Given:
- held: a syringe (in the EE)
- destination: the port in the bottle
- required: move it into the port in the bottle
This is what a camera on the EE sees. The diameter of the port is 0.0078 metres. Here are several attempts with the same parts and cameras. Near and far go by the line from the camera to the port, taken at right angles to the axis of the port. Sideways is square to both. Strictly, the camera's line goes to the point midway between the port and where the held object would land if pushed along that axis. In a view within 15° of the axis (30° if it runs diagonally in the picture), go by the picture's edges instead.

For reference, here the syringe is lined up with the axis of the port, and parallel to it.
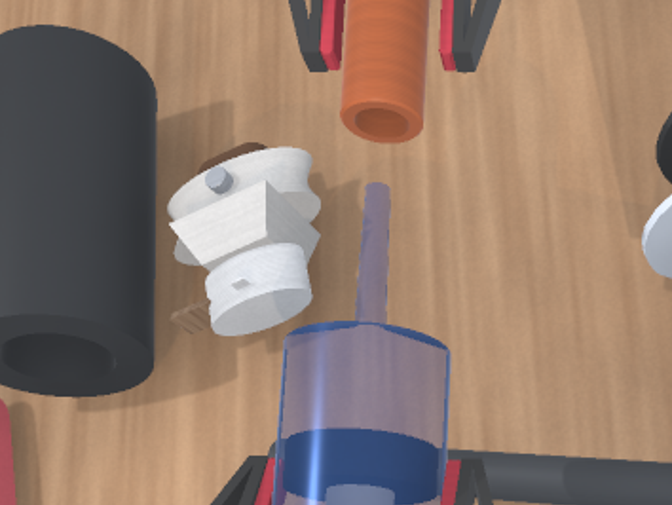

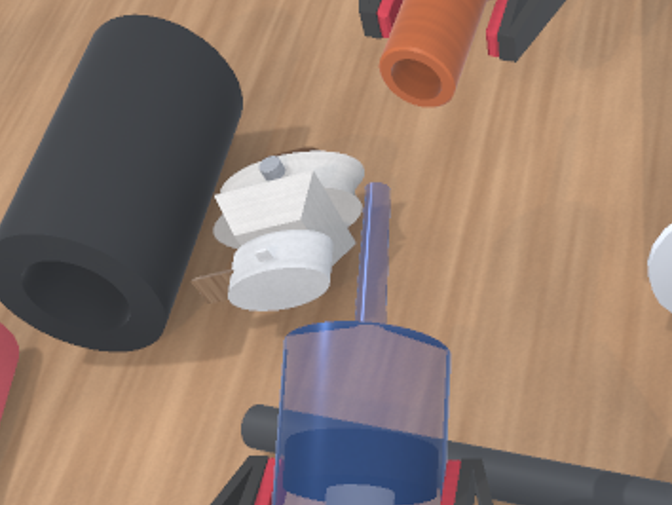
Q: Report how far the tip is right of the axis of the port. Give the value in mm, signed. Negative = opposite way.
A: 0

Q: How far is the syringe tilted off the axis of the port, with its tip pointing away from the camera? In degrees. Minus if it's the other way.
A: -6.8

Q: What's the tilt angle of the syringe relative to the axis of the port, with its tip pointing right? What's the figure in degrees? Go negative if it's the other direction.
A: -15.1
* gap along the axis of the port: 22 mm

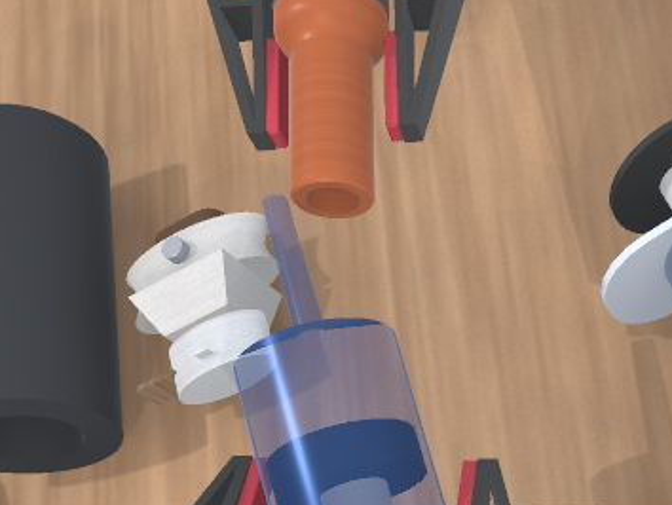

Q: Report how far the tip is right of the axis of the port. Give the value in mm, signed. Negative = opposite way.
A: -8

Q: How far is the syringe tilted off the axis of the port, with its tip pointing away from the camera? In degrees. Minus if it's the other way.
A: +4.3

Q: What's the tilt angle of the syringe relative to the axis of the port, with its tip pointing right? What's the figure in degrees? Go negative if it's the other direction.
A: -13.8
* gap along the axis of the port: 1 mm
